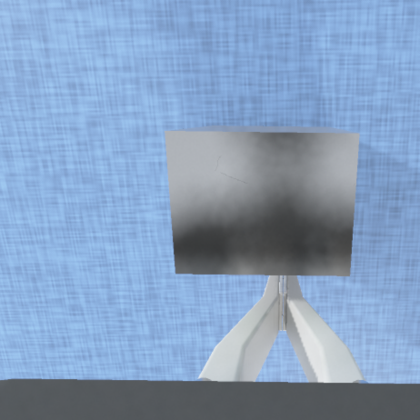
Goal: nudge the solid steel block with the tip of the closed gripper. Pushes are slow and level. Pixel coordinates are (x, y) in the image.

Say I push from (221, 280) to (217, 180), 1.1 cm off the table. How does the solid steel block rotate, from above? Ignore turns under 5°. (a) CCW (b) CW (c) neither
b
